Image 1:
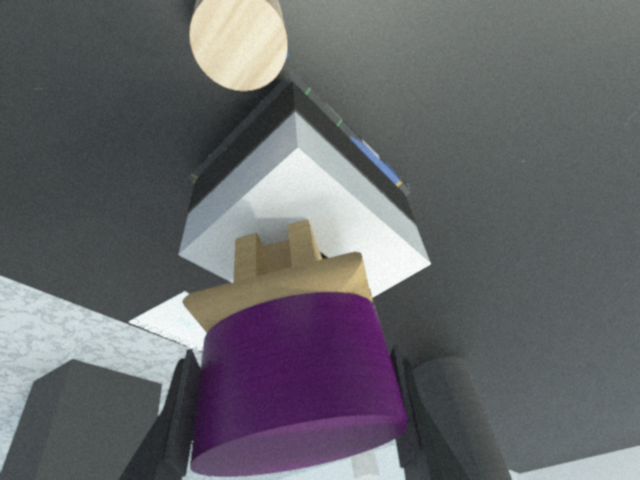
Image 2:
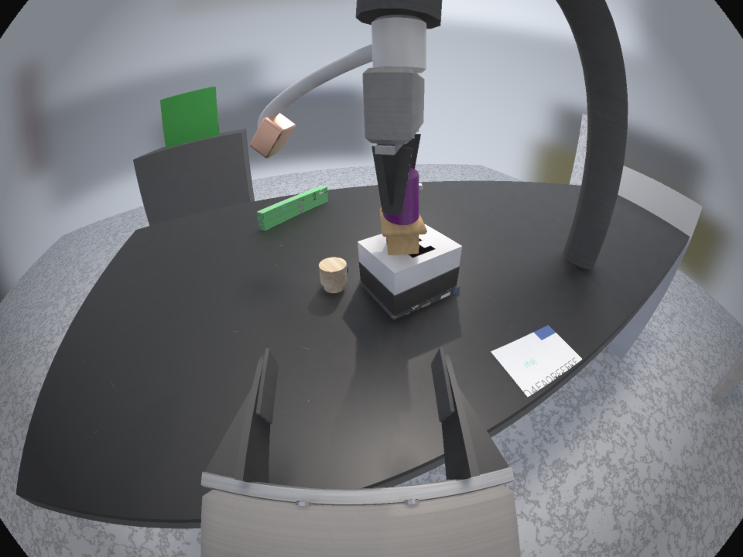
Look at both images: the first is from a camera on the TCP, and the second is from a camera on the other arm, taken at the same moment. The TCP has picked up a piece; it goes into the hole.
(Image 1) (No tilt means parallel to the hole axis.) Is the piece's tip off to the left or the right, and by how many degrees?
The left, 2.5°
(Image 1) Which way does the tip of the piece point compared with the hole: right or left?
Left
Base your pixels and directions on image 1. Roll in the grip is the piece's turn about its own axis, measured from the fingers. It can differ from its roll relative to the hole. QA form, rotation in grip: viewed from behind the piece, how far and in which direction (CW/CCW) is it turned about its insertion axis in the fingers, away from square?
15.4° CCW
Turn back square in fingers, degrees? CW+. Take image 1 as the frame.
+15.4°
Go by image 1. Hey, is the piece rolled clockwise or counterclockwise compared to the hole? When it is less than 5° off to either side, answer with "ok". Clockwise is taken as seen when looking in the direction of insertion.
Clockwise
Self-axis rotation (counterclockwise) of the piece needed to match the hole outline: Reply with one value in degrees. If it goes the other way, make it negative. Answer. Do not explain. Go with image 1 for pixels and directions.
29.8
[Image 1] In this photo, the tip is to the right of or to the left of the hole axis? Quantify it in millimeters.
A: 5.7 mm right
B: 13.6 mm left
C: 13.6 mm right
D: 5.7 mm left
D
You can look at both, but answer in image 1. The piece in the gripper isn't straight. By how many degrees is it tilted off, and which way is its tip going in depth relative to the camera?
2.2°, tip away from the camera
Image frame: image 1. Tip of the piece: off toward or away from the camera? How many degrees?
Away, 2.2°
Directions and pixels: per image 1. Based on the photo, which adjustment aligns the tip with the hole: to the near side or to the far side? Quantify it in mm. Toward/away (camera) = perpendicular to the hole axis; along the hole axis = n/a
12.5 mm to the far side
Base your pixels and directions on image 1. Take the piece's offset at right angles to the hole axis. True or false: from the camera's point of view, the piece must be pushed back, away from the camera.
True
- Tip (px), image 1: [282, 252]
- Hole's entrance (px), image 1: [297, 270]
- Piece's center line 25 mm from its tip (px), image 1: [287, 302]
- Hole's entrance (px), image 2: [415, 246]
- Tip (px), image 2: [401, 247]
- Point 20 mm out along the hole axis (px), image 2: [416, 228]
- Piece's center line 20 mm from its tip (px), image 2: [401, 228]
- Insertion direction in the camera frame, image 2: [0.05, 0.80, 0.60]
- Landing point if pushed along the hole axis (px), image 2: [401, 248]
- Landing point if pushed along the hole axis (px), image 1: [282, 250]
